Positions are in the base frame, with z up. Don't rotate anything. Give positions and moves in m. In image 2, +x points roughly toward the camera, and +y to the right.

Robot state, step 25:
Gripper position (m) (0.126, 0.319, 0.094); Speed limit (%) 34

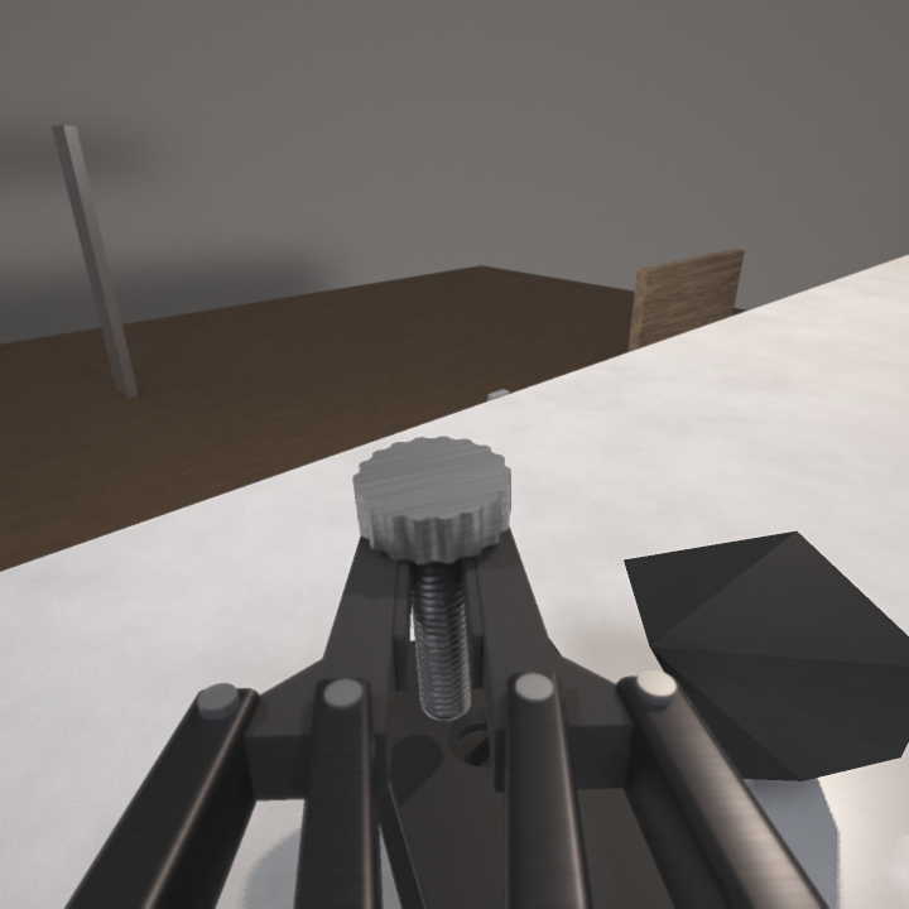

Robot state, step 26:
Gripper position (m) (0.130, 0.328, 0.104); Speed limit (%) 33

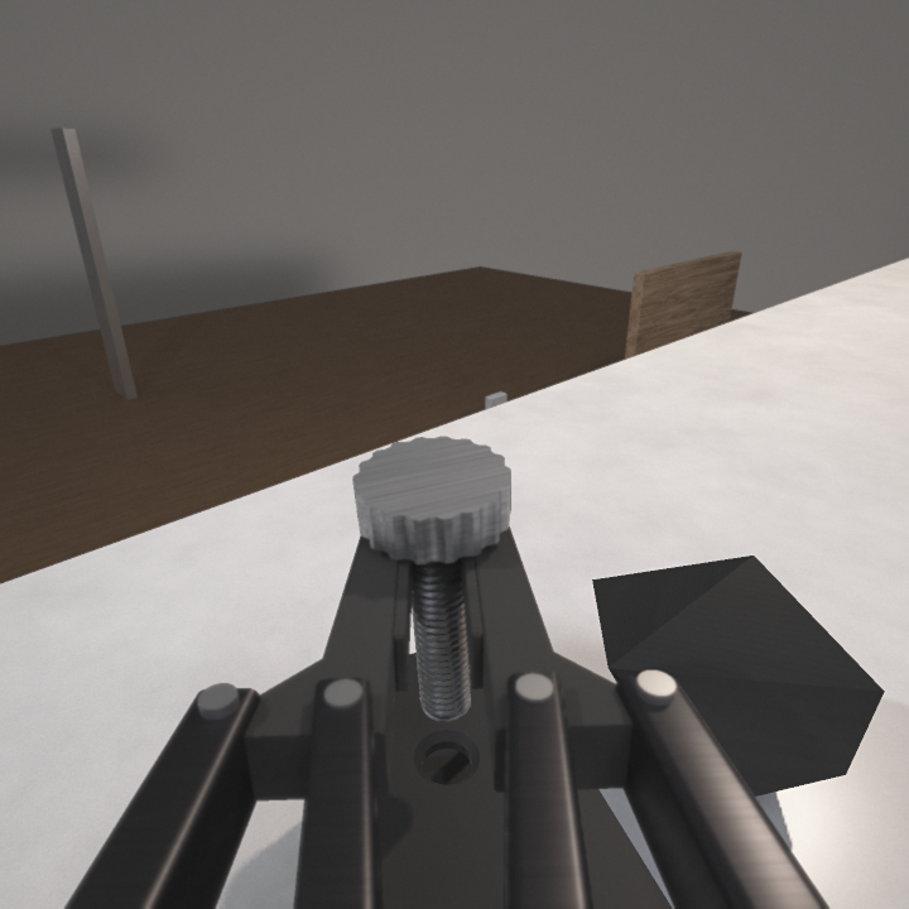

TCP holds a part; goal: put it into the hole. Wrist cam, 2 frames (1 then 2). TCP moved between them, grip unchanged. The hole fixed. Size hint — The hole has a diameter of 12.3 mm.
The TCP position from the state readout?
(0.130, 0.328, 0.104)
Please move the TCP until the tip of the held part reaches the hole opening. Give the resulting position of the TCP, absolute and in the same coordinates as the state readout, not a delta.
(0.129, 0.328, 0.085)
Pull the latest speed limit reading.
33%
